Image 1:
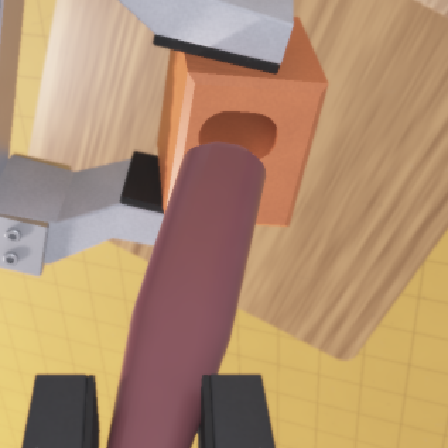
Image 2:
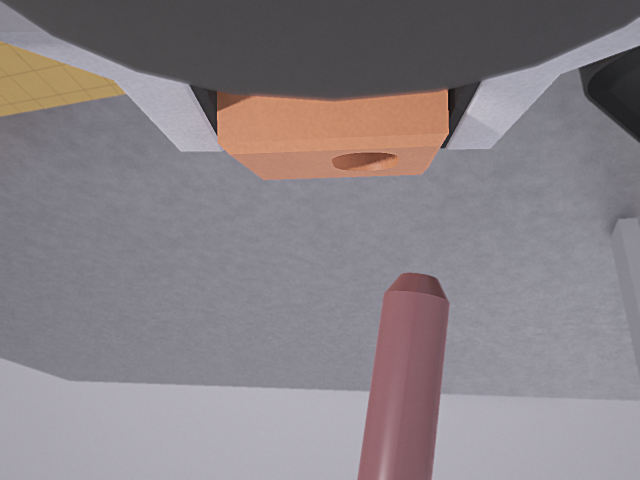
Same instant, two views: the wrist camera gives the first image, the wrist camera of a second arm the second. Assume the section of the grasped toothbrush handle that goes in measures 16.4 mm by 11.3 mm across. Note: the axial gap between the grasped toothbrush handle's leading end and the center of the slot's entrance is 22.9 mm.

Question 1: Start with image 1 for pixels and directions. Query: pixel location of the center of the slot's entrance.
(238, 137)
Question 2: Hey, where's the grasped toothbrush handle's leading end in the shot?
(227, 156)
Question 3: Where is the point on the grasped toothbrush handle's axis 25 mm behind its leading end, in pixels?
(202, 247)
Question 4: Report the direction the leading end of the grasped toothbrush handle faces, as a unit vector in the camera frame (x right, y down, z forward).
[0.24, -0.71, 0.66]
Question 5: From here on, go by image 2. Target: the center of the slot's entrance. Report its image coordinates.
(365, 162)
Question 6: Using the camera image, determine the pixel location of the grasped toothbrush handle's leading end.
(418, 280)
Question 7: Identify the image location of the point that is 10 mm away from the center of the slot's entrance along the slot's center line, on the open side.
(366, 213)
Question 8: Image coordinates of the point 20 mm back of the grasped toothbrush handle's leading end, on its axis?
(404, 396)
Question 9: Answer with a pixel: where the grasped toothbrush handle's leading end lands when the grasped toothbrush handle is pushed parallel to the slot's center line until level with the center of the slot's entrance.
(415, 153)
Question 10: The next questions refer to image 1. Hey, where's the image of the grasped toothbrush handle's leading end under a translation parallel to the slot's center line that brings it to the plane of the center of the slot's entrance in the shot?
(214, 98)
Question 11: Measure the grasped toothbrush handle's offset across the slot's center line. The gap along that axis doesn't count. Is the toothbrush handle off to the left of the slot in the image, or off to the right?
It's off to the left.
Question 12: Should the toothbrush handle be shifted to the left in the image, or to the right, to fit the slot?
It should be shifted to the right.
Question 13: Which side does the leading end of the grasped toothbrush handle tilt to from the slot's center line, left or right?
right
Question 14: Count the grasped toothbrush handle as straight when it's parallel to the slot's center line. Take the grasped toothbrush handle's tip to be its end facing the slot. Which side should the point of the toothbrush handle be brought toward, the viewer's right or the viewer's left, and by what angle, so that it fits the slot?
The viewer's left, 18°
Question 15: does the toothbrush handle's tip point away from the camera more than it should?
no
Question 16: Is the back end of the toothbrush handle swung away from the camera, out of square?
Yes
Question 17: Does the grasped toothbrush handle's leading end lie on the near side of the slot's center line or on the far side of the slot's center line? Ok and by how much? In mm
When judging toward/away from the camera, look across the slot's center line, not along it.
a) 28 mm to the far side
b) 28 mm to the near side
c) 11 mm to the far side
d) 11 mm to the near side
d
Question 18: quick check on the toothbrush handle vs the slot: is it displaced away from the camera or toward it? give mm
toward the camera, 11 mm
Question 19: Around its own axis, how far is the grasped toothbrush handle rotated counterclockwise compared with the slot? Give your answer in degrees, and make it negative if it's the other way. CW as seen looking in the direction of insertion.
6
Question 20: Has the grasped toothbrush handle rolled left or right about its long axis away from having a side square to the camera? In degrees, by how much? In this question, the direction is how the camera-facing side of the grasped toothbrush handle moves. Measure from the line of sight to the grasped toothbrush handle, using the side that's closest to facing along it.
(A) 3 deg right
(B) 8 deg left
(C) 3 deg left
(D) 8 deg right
B
